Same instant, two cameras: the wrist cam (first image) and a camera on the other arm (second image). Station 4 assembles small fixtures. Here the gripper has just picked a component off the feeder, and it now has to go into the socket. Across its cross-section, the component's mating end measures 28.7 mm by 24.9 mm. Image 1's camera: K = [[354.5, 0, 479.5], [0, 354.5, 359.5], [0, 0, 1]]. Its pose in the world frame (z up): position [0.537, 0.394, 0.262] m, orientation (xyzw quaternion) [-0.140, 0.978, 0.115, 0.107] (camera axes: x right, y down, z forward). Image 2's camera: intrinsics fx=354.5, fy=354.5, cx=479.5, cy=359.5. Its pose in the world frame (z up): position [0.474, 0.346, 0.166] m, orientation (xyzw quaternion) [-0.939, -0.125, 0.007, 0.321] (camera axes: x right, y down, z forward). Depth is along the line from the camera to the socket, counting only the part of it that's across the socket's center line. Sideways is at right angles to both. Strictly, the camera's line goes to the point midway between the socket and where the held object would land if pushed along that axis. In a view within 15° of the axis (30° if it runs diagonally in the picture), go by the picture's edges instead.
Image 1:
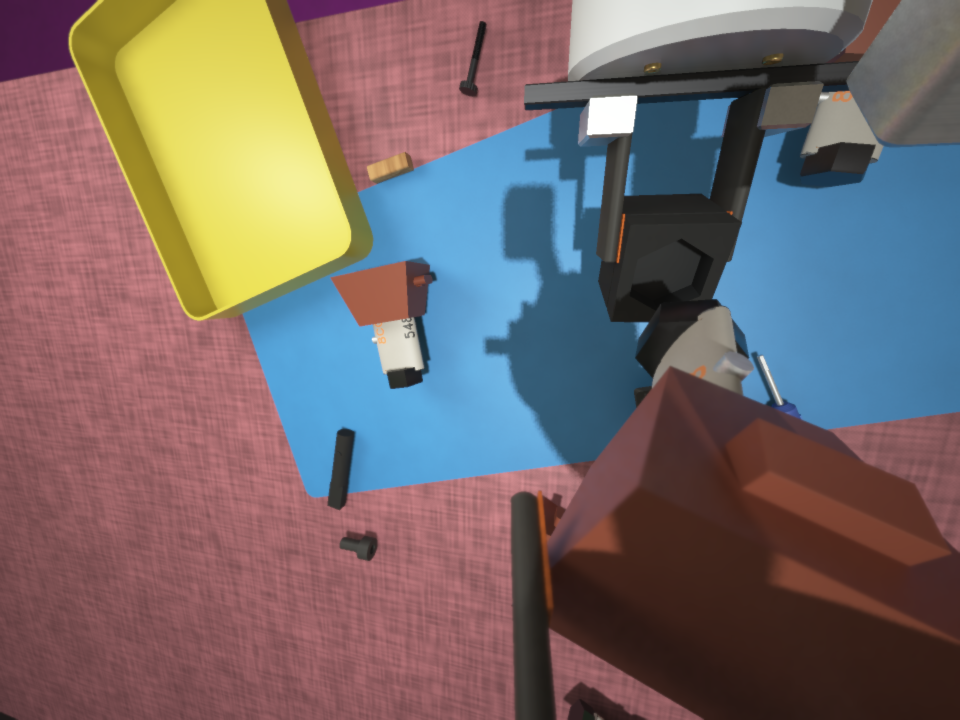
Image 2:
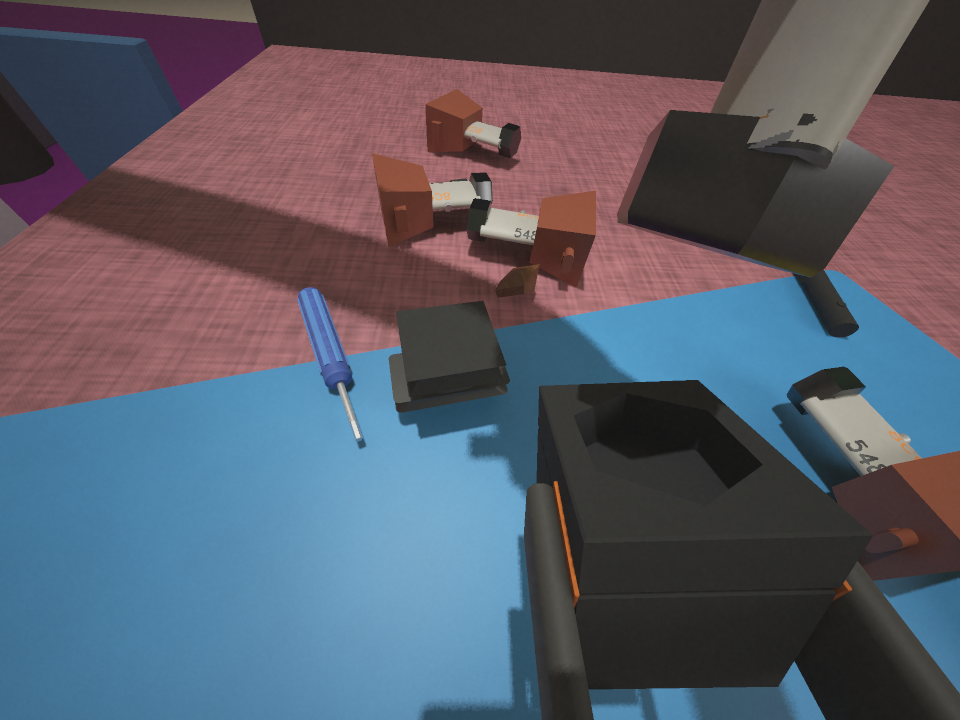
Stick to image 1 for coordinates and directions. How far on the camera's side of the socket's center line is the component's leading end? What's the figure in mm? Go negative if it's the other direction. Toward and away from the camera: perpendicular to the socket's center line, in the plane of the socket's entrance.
-1.3
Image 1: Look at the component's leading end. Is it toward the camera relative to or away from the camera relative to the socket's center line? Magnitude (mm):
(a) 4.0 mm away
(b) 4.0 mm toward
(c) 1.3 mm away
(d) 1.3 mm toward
c
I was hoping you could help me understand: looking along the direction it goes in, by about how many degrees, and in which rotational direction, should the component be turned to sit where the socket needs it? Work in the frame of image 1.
14° counterclockwise
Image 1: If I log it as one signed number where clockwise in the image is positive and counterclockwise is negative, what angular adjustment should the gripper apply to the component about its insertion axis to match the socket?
-14°
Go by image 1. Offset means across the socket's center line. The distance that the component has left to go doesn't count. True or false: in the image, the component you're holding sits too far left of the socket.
True
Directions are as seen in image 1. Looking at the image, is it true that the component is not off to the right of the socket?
Yes
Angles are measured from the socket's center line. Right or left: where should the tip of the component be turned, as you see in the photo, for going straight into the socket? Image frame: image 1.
left
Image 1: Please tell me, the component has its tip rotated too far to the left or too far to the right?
Too far to the right.
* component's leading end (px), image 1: (688, 334)
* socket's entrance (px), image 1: (669, 278)
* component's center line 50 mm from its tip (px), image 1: (686, 456)
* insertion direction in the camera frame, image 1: [0.12, -0.62, 0.77]
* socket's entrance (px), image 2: (657, 437)
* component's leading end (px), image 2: (700, 246)
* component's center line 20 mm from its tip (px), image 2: (783, 85)
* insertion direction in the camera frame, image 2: [0.05, 0.90, 0.43]
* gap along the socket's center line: 32.3 mm
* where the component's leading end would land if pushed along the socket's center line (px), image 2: (662, 424)
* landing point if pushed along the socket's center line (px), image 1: (660, 287)
